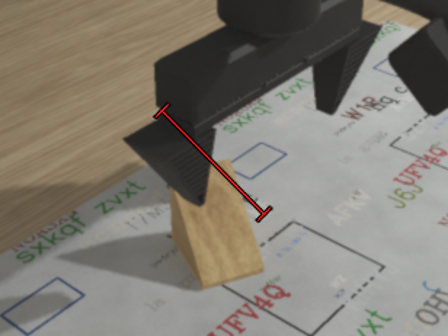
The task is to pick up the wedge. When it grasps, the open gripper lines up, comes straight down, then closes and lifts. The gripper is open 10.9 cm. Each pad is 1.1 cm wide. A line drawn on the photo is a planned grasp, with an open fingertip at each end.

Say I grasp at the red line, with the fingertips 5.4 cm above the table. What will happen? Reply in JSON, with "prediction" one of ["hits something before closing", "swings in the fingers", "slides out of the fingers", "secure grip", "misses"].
{"prediction": "misses"}
